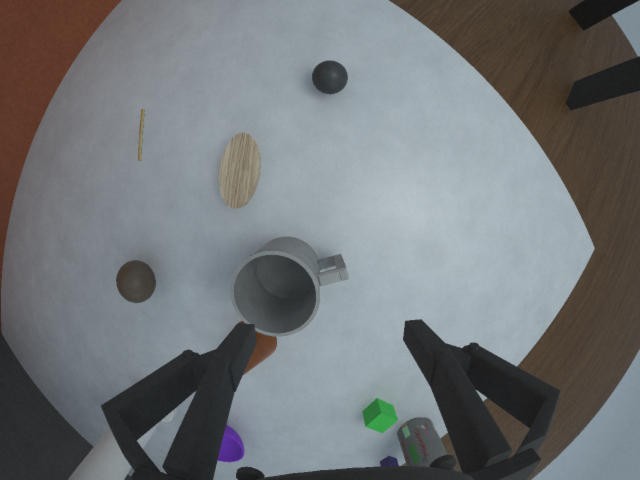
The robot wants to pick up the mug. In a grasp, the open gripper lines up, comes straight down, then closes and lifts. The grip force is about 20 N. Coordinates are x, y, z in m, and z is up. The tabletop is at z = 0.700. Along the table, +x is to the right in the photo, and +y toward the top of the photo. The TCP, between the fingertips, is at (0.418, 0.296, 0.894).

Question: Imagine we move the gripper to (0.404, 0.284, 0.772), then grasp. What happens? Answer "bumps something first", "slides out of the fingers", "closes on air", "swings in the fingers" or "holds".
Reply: holds

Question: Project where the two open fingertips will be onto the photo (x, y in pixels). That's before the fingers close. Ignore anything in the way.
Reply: (271, 286) and (352, 285)

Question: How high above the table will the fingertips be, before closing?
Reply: 0.072 m
